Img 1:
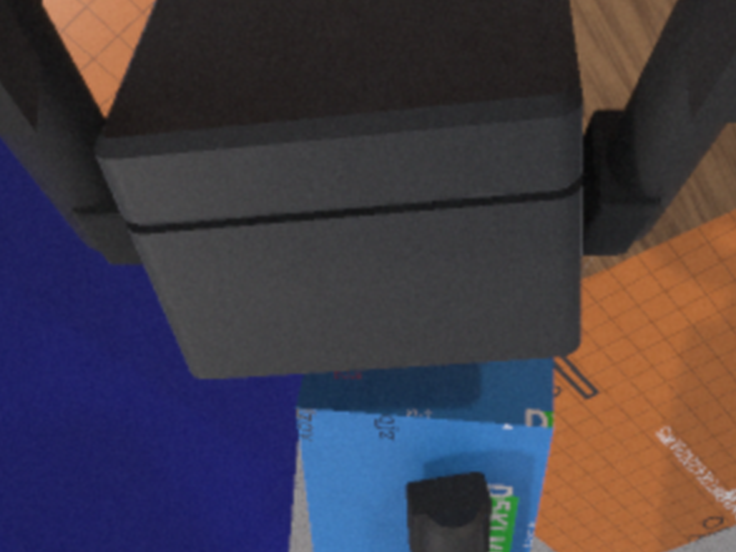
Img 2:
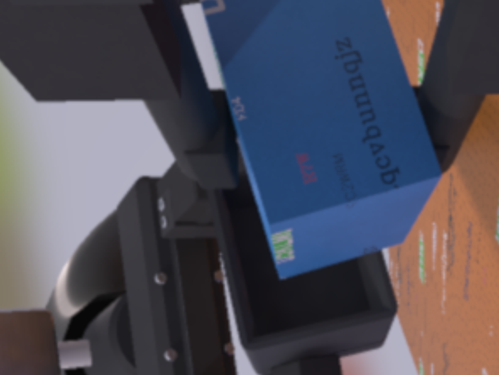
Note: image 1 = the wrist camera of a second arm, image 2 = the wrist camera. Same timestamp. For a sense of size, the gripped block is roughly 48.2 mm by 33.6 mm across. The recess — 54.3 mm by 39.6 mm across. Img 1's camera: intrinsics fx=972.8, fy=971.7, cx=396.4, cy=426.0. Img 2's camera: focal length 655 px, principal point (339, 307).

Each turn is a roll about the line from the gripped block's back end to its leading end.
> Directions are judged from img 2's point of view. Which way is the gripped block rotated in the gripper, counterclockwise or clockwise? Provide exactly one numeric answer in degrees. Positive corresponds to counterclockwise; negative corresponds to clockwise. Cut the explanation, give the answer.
16
